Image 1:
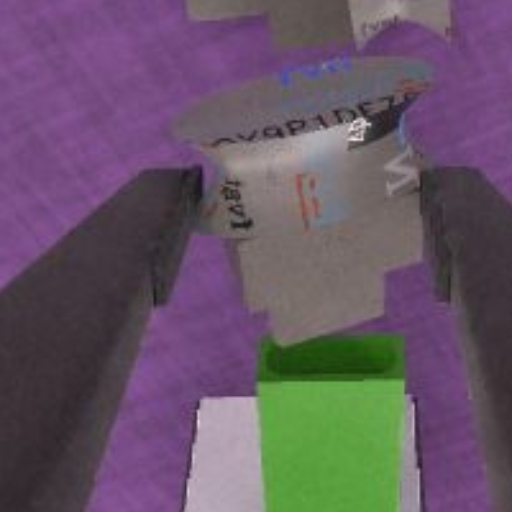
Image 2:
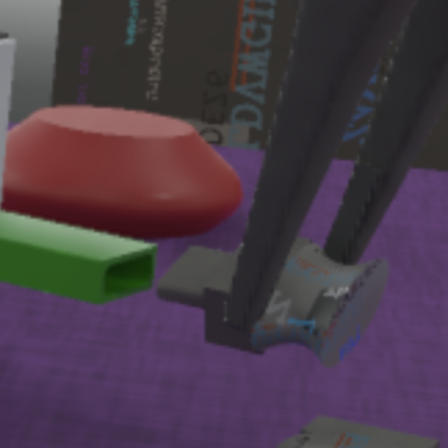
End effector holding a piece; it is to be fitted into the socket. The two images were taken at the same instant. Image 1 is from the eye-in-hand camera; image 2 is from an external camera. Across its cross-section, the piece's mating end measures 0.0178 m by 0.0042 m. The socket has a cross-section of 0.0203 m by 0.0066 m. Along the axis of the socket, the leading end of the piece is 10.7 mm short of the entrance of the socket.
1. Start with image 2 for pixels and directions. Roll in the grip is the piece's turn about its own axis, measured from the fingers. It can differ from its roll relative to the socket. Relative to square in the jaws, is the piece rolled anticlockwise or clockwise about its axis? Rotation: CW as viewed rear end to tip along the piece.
anticlockwise
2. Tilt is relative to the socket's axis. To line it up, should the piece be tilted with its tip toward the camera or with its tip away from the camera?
Tilt it 3.8° with its tip away from the camera.
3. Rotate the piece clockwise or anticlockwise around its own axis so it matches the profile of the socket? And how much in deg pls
clockwise, 19.5°
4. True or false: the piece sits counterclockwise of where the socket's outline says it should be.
True.
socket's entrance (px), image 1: (331, 357)
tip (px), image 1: (329, 322)
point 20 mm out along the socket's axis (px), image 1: (330, 262)
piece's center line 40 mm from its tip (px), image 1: (307, 97)
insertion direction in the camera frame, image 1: [-0.02, 0.85, 0.52]
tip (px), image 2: (174, 271)
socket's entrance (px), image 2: (128, 274)
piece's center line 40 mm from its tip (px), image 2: (355, 311)
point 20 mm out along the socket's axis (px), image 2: (212, 294)
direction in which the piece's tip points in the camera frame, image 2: [-0.90, -0.18, 0.39]
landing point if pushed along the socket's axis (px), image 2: (130, 261)
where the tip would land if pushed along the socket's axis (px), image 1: (329, 371)
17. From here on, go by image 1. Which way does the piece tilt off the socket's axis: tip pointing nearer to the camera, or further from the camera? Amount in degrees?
nearer, 0.8°
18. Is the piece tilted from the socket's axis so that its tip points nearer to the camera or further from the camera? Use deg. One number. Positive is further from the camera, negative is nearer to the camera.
-0.8
